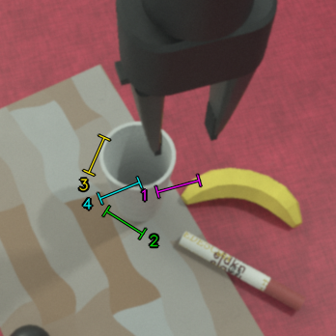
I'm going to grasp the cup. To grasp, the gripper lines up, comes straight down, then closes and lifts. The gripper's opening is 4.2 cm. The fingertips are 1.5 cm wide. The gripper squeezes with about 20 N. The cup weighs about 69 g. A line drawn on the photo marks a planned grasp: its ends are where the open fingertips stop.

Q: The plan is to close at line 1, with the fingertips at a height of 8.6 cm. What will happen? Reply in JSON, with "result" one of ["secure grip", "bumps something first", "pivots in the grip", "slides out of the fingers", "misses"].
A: {"result": "bumps something first"}
